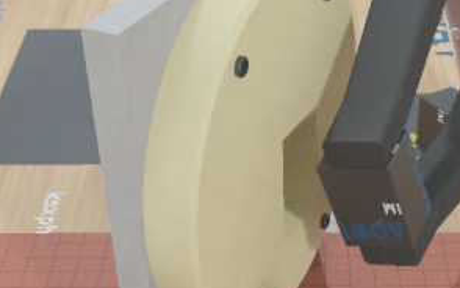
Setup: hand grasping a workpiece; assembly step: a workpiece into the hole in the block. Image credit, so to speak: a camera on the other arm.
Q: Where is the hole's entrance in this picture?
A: (299, 175)
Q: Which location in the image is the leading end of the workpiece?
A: (340, 189)
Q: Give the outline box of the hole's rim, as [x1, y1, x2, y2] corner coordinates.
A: [282, 105, 315, 243]
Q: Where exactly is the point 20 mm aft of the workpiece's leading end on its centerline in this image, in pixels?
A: (400, 189)
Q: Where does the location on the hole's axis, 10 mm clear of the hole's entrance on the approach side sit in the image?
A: (328, 182)
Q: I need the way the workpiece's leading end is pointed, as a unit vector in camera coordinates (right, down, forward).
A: [-0.89, -0.08, 0.44]
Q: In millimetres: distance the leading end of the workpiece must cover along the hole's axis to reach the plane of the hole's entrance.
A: 15.4 mm
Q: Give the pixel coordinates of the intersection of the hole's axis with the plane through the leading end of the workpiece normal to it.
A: (344, 186)
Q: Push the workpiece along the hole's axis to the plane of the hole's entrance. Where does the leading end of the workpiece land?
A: (295, 178)
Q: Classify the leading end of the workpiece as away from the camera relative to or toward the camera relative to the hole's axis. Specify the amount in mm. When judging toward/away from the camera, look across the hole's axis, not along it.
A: toward, 3.2 mm
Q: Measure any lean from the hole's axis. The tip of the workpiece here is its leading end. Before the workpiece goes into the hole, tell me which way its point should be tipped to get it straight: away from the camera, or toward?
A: Toward
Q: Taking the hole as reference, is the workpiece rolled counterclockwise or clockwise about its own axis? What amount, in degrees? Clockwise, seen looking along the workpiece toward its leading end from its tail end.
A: counterclockwise, 12°
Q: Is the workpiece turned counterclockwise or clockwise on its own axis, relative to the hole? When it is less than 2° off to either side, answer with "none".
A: counterclockwise
